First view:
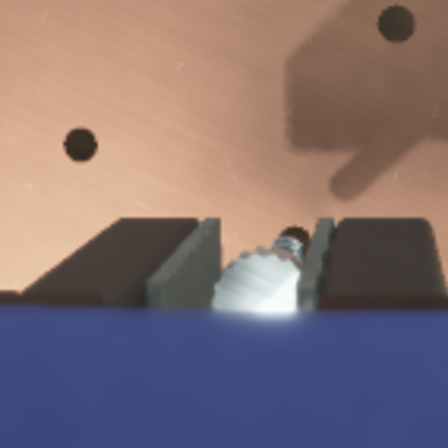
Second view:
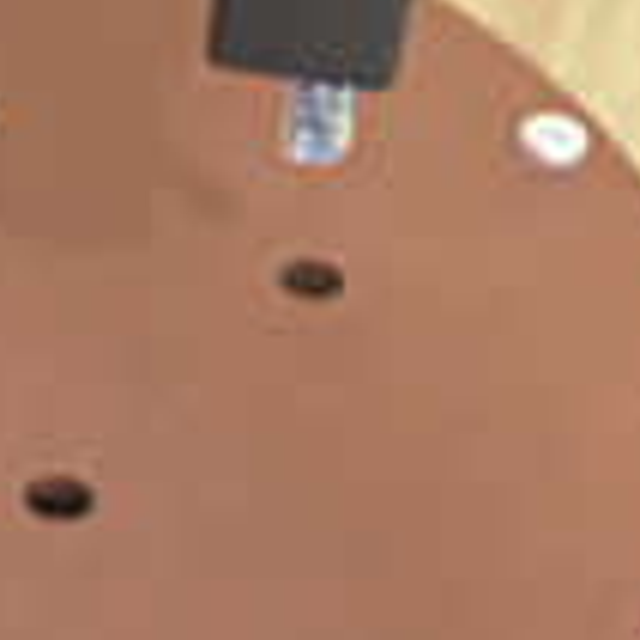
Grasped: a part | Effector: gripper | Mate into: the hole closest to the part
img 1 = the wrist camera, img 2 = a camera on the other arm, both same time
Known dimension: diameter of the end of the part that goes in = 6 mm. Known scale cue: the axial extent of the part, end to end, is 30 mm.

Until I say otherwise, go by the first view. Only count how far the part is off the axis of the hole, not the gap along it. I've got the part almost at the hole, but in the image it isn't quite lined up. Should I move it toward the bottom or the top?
bottom
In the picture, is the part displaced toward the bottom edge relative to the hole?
No
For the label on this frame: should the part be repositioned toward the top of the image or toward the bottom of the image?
Bottom
